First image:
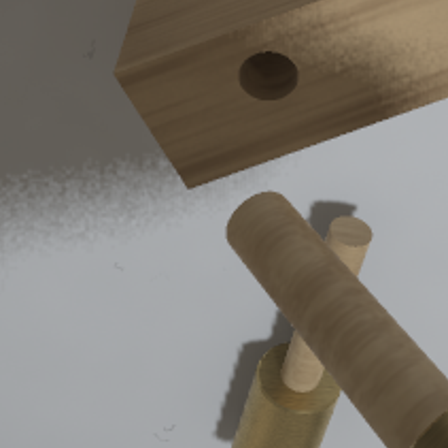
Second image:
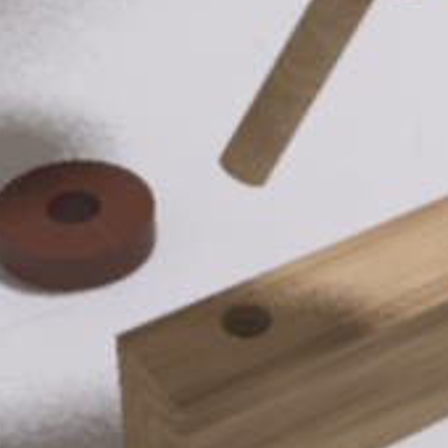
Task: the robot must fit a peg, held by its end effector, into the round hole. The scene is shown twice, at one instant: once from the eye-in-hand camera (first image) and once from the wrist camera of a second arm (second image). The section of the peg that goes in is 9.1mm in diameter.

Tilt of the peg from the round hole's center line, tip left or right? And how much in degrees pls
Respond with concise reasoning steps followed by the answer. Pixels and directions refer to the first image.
Tip at [258, 221]
30 mm back along its center line: [383, 371]
If it were straight, that would be at [244, 420]
The difference has a component of 136.9 px right
At about 9.45 px/mm, that's 136.9 / 9.45 = 14.5 mm
Its back end leans asin(14.5 / 30) = 29° that way, so its tip points left
=> 29 degrees left

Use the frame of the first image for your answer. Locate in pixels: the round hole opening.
[268, 76]

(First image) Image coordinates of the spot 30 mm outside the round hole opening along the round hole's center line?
[259, 201]

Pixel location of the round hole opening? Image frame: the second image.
[246, 320]

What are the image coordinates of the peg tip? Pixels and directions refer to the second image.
[242, 170]

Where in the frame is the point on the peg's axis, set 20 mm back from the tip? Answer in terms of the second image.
[297, 77]

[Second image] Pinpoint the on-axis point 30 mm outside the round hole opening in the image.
[243, 189]

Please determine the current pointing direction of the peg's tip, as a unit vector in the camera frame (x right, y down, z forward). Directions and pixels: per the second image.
[-0.49, 0.79, 0.36]

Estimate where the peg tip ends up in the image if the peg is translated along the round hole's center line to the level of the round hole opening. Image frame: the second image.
[246, 320]

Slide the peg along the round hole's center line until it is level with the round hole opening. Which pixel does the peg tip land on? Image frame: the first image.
[268, 75]
